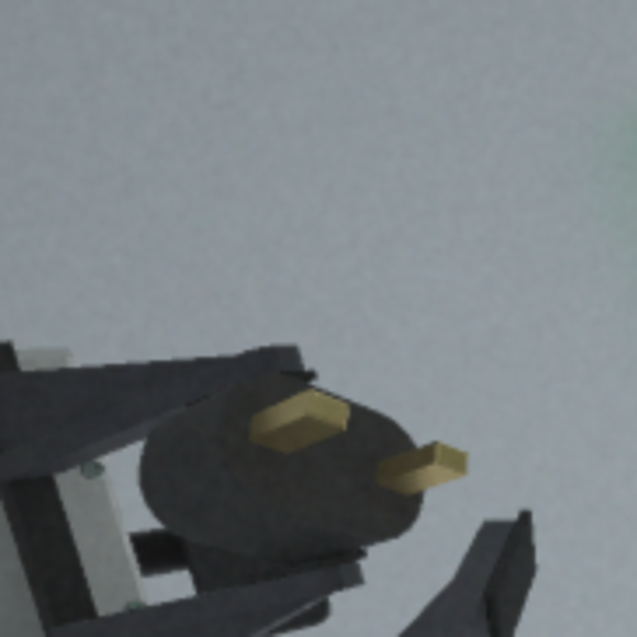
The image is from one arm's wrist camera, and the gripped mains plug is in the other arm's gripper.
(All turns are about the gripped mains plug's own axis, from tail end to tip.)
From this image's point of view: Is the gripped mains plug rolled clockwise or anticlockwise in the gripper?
clockwise

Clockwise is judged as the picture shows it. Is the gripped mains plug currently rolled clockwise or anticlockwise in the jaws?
clockwise

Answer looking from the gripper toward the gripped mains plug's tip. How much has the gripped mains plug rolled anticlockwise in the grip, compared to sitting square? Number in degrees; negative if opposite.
+27

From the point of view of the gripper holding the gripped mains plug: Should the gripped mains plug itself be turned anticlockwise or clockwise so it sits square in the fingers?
clockwise
